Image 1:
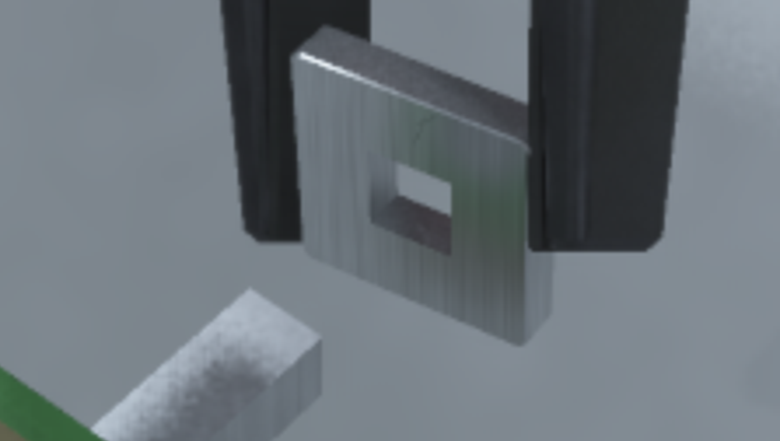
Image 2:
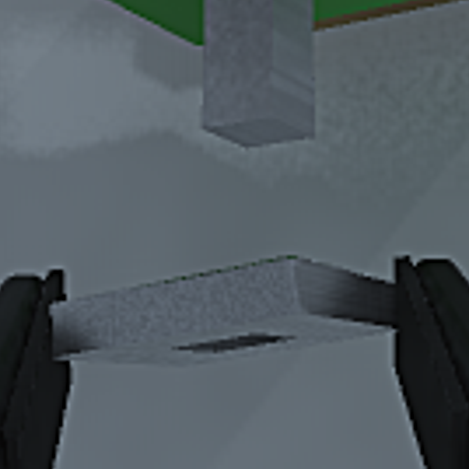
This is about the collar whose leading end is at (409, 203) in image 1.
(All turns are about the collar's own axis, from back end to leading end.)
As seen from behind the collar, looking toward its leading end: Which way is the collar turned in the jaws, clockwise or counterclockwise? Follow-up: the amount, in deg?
counterclockwise, 27°
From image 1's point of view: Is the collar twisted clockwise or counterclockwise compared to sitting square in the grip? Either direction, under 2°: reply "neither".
clockwise
